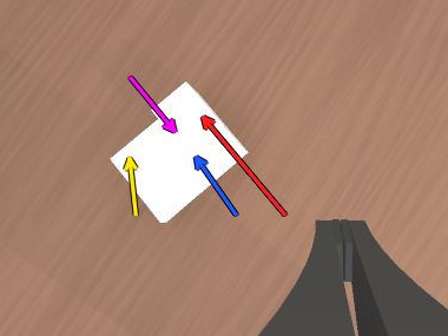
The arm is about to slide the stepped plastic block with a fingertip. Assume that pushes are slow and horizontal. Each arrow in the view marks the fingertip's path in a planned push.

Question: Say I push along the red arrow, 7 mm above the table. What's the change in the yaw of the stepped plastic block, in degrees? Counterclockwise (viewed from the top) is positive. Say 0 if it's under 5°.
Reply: 43
